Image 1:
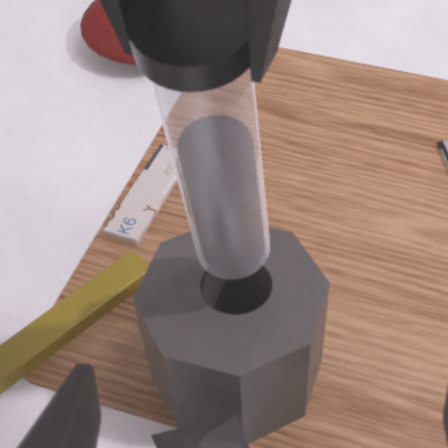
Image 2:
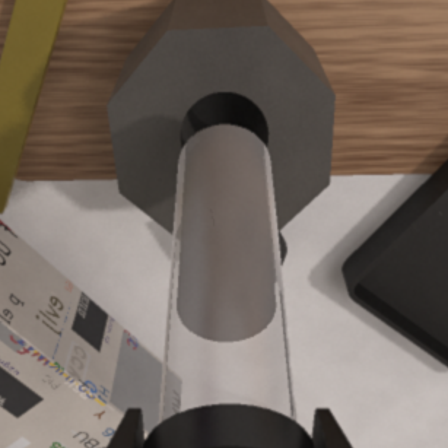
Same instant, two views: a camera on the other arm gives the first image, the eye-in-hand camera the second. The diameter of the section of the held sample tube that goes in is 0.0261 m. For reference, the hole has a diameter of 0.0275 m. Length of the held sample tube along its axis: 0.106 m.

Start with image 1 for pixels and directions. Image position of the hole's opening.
x=236, y=284
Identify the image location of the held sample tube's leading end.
x=233, y=248
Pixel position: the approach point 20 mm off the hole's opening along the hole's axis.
x=234, y=251
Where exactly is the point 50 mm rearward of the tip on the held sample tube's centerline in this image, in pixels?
x=218, y=163
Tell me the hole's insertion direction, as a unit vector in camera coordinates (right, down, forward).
[0.01, 0.61, 0.79]
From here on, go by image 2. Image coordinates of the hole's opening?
x=224, y=136
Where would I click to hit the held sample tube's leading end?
x=224, y=165
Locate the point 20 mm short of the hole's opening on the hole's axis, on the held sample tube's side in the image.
x=225, y=161
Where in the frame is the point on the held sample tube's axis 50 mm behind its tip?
x=226, y=281
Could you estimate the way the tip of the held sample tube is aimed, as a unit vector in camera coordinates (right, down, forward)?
[0.00, -0.72, 0.70]
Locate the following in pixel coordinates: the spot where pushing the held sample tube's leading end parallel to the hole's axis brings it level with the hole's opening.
x=223, y=138
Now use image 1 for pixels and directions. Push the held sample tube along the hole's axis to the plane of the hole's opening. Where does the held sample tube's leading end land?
x=235, y=285
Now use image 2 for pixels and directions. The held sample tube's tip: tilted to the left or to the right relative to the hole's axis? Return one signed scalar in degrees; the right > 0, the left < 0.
0
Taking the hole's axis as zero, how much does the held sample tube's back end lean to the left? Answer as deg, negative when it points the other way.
0
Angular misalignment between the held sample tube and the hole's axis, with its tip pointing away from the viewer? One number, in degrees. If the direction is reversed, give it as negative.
-9
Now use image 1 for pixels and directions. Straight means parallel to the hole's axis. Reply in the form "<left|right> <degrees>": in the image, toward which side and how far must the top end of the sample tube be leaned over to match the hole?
right 4
